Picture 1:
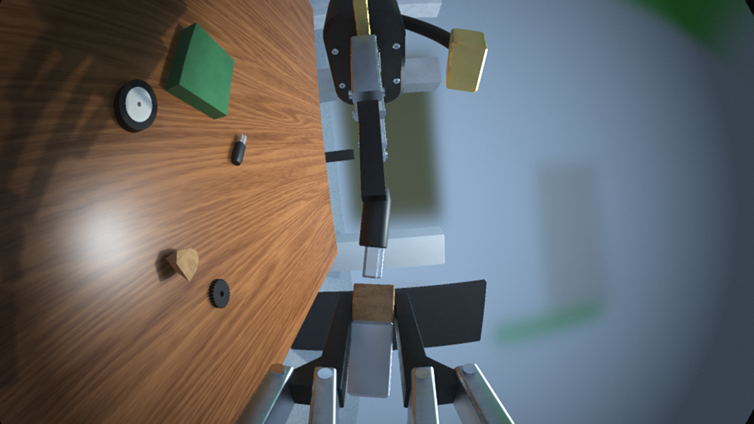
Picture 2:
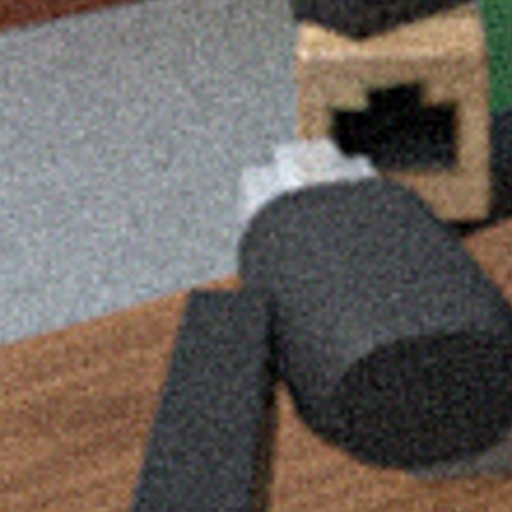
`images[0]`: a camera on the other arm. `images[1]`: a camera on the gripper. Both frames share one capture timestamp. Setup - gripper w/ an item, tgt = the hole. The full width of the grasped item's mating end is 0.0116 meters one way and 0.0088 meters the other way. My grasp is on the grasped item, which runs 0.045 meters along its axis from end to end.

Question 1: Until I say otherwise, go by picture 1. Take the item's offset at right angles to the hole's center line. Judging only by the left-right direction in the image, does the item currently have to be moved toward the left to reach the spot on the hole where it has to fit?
No
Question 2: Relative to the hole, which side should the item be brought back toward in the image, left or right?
Right
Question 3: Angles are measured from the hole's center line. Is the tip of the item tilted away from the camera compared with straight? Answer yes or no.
yes
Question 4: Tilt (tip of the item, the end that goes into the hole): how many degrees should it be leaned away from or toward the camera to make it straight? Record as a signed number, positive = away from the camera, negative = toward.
-14°
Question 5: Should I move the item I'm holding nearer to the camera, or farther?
I should move it nearer.
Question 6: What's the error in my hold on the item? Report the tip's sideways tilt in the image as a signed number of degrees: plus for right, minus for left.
-2°
